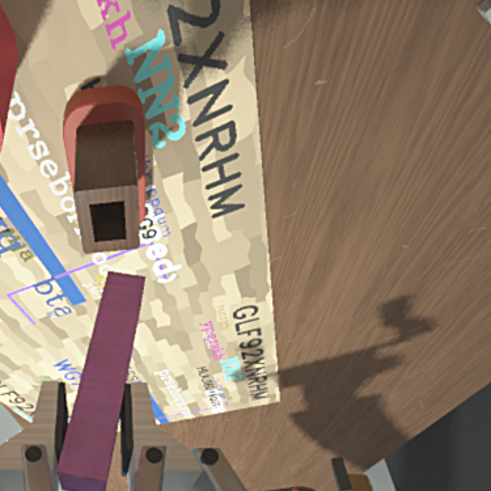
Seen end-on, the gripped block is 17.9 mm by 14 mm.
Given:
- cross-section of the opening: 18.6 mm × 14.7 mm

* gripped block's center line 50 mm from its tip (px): (100, 402)

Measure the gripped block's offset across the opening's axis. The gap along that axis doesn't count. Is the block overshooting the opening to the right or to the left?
right

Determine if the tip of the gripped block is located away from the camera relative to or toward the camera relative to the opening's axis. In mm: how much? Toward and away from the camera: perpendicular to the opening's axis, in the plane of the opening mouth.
toward, 0.7 mm

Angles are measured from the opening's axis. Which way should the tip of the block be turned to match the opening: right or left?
Left

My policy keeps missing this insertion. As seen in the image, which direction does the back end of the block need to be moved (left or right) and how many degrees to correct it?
Right, 11 degrees

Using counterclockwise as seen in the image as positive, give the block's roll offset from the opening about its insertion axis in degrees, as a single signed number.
-7

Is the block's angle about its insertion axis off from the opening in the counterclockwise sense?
No.
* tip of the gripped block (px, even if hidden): (125, 290)
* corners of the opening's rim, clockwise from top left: (88, 204), (124, 200), (126, 239), (94, 242)
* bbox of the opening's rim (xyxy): [88, 200, 126, 242]
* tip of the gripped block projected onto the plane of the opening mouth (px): (122, 220)
